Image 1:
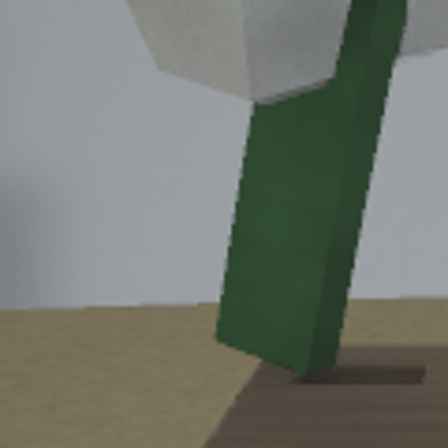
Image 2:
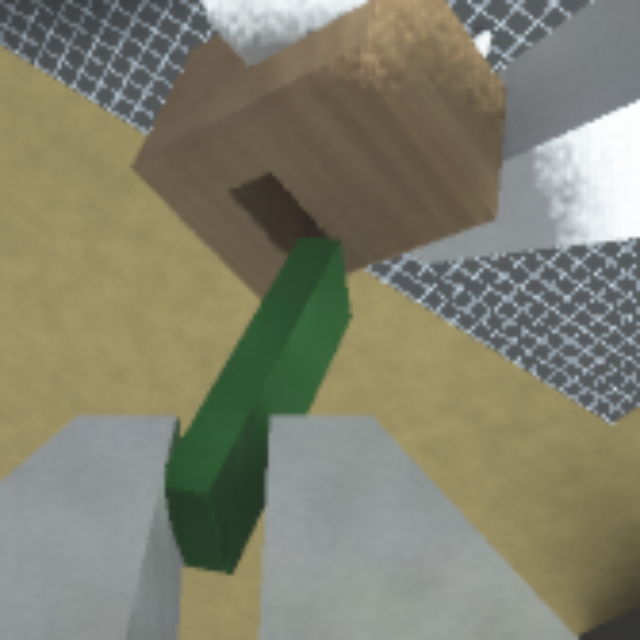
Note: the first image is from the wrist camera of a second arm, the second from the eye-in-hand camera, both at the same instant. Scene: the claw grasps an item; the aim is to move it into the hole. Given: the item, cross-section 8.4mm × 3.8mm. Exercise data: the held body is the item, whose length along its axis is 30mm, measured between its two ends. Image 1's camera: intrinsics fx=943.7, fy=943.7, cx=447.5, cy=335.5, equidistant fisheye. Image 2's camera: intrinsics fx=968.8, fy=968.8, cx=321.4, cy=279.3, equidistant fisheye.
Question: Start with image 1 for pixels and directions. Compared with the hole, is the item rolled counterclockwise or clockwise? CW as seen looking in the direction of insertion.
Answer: clockwise

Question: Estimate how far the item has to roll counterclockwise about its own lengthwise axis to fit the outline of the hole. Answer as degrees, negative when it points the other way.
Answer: +26

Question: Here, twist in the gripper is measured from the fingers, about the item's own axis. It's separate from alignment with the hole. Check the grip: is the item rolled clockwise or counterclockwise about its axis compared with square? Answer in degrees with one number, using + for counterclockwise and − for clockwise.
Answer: +8

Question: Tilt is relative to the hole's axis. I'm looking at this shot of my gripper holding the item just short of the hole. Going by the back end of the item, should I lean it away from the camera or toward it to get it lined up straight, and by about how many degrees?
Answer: Away from the camera, 2°

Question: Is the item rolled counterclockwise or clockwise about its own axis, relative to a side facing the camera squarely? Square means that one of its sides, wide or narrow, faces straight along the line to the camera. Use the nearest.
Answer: clockwise

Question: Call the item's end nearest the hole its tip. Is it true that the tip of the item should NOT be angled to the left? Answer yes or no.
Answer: yes

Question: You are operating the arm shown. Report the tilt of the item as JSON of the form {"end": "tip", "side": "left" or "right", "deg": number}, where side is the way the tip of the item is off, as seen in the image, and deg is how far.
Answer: {"end": "tip", "side": "left", "deg": 12}

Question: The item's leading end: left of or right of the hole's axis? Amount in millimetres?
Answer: left, 6 mm

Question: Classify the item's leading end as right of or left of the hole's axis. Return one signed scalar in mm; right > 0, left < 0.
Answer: -6
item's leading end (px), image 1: (274, 355)
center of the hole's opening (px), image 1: (360, 374)
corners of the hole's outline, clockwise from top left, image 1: (302, 365), (425, 365), (423, 384), (292, 383)
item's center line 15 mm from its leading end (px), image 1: (309, 151)
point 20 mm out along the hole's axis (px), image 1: (355, 97)
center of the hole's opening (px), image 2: (282, 220)
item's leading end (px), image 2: (327, 276)
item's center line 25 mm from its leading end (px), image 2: (221, 480)
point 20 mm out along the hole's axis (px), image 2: (223, 404)
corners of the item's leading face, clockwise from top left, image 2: (300, 235), (341, 238), (352, 316), (313, 312)
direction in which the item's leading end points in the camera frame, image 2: [0.30, -0.57, 0.76]
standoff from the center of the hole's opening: 2 mm
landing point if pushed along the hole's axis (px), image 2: (330, 263)
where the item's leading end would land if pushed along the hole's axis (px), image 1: (275, 377)

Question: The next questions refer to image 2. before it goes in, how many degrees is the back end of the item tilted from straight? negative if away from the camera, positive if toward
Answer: +8°

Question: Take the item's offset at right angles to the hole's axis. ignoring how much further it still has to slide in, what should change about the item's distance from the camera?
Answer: make it closer

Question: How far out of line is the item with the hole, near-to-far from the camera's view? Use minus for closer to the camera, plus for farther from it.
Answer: +4 mm
